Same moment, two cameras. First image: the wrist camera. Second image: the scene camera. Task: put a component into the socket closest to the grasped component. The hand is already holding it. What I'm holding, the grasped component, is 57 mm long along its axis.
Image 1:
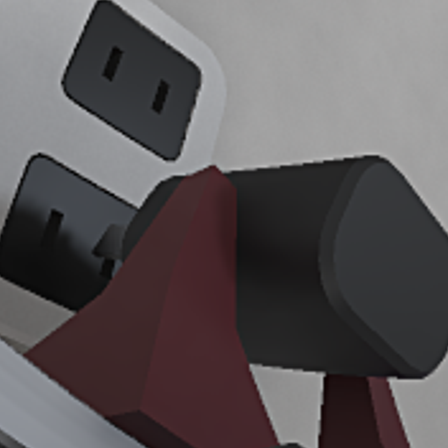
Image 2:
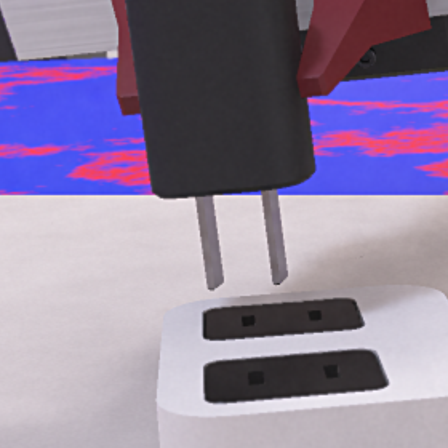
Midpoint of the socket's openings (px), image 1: (81, 245)
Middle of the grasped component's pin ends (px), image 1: (126, 264)
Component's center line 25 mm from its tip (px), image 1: (225, 270)
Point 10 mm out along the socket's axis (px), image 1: (111, 243)
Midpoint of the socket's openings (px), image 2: (282, 318)
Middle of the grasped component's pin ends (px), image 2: (248, 284)
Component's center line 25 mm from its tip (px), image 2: (231, 154)
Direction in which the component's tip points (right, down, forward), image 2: [0.11, 0.98, 0.15]
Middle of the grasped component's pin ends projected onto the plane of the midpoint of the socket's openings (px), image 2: (250, 318)
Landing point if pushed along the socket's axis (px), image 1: (106, 265)
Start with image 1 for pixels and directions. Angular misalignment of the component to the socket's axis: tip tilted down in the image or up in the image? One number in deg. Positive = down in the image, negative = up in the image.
-4
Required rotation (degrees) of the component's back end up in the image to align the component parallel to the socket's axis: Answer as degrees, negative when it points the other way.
4
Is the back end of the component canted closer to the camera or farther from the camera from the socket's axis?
Farther
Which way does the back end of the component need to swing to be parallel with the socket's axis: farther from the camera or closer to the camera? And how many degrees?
2° closer
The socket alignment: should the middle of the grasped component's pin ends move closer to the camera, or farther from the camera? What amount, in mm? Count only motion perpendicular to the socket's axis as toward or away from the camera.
4.7 mm closer
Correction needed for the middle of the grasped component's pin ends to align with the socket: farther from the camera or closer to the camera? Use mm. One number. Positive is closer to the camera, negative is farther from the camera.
4.7
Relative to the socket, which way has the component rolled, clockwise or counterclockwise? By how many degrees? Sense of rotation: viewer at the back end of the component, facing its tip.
17° clockwise
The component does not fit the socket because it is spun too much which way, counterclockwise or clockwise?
clockwise
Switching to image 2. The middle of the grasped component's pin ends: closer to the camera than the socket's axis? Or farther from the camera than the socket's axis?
Farther
